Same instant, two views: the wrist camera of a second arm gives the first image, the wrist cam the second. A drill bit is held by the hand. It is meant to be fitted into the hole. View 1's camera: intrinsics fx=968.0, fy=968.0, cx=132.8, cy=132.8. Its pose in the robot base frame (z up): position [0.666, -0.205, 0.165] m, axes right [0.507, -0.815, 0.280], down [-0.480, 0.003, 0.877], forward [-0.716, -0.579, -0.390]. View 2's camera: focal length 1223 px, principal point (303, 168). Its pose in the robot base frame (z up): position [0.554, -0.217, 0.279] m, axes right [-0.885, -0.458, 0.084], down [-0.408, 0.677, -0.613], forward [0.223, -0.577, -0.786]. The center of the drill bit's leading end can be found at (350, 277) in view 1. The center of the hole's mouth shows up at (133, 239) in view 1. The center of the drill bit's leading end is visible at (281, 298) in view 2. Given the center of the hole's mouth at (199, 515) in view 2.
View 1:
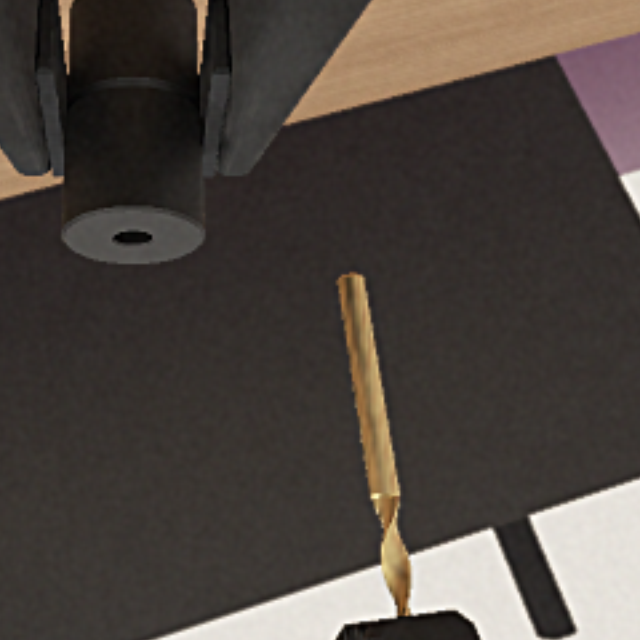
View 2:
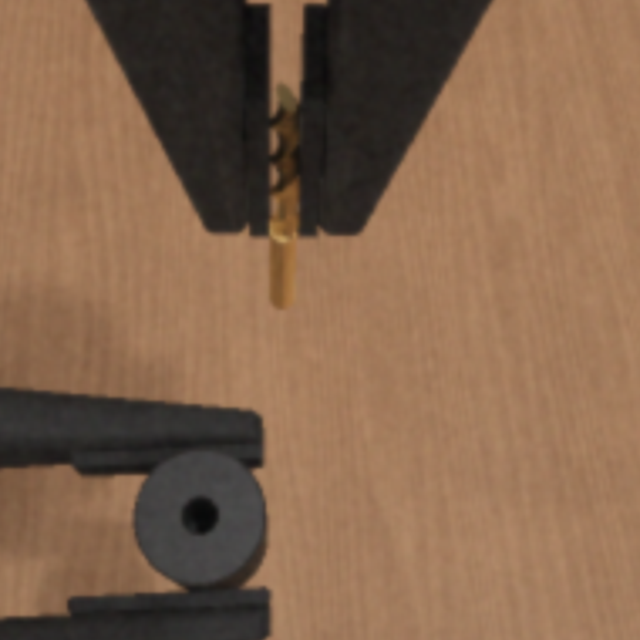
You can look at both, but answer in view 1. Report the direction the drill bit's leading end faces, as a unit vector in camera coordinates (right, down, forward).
[-0.04, -0.88, 0.48]

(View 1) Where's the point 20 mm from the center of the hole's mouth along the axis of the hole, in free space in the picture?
(133, 416)

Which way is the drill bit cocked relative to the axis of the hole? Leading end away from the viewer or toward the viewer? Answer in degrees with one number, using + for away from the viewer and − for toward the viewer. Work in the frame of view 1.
-0.5

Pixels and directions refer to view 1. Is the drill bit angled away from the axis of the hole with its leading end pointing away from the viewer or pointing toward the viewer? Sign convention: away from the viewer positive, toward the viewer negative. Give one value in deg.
-0.5

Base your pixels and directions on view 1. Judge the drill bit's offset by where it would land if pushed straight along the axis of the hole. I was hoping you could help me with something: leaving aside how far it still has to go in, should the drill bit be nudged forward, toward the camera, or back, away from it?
forward

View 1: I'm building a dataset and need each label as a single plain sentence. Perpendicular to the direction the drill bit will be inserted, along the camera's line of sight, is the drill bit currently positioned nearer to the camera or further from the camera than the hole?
It is positioned further from the camera.

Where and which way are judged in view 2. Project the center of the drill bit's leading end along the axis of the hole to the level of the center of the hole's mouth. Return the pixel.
(281, 299)

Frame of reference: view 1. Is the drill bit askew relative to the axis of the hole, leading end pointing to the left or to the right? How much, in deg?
2.5 degrees left

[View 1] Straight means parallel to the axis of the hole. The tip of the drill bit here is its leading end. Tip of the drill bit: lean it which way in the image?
Right

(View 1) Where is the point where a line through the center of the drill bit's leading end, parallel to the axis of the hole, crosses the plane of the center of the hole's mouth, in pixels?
(349, 274)

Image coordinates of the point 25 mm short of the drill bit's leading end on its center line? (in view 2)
(283, 230)

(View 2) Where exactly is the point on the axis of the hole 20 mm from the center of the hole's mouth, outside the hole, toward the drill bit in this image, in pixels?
(189, 497)

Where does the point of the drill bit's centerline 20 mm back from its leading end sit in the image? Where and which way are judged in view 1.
(376, 442)
